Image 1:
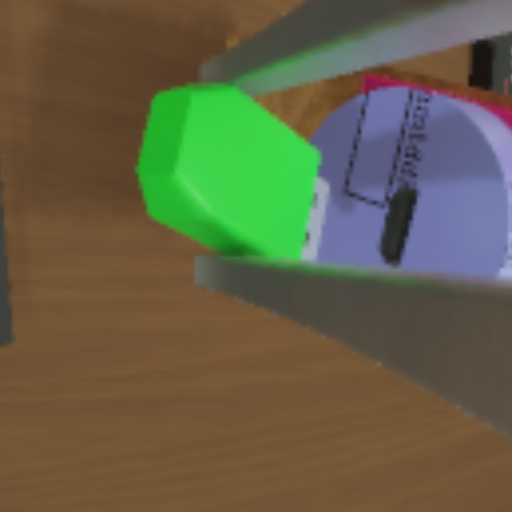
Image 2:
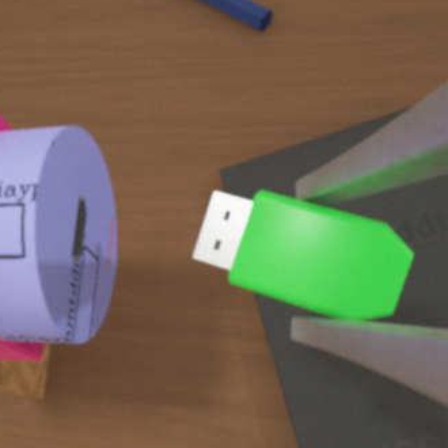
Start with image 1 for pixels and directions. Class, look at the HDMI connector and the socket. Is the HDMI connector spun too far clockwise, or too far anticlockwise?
anticlockwise
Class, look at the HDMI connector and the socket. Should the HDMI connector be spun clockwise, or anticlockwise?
clockwise
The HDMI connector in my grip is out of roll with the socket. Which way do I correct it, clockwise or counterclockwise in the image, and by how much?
Clockwise, by 16°.
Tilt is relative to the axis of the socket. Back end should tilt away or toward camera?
away
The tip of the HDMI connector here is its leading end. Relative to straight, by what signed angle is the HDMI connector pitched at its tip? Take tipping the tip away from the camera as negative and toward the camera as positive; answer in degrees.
-6°
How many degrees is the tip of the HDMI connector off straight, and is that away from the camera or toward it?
6°, away from the camera
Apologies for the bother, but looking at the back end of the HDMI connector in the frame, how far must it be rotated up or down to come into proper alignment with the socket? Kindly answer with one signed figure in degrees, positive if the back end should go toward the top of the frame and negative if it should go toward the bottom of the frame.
-18°
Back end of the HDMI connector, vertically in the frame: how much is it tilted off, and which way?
18°, up
